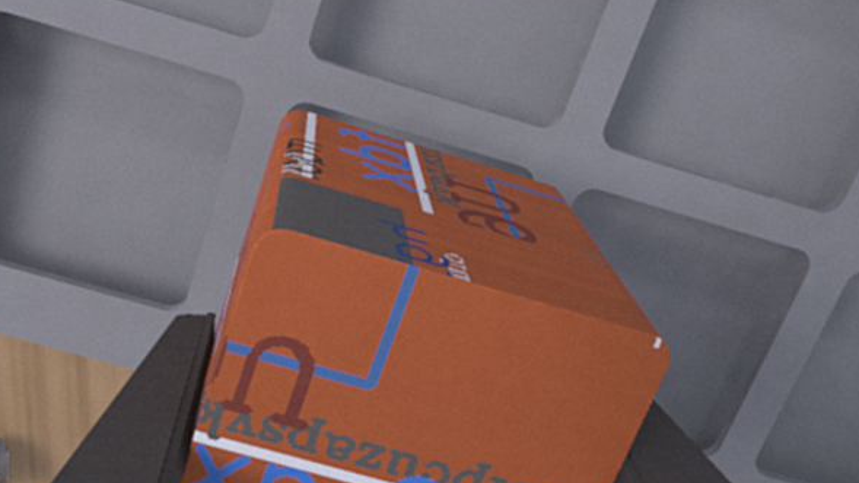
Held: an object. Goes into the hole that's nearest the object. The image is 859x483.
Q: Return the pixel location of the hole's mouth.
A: (376, 251)
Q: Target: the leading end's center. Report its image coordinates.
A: (381, 278)
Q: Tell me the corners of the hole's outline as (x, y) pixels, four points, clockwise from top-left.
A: (291, 97), (540, 172), (454, 390), (221, 326)
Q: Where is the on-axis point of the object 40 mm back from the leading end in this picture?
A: (403, 461)
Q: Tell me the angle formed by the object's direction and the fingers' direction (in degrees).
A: 1°
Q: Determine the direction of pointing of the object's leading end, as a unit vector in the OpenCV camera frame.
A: [0.00, -0.28, 0.96]
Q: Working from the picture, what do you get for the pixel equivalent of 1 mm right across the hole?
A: 6.1
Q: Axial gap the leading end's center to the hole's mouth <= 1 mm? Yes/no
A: no
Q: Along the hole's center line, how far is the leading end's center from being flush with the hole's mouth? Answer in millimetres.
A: 19.4 mm
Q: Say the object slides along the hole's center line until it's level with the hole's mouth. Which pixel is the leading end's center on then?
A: (375, 225)
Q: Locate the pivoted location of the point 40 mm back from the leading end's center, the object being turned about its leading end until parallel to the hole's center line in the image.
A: (403, 460)
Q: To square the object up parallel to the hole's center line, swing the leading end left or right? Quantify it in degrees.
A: 0°
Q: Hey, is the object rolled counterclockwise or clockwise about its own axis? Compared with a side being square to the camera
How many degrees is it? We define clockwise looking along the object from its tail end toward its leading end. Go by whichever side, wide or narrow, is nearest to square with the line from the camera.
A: clockwise, 24°
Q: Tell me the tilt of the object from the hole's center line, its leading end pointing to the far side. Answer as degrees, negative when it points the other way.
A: 0
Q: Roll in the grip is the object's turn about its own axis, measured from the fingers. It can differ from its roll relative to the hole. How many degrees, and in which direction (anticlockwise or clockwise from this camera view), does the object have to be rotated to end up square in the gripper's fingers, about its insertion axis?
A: 14°, anticlockwise
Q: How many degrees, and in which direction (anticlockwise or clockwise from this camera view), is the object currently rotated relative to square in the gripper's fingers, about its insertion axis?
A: 14°, clockwise
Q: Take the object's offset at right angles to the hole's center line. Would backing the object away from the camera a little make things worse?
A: No
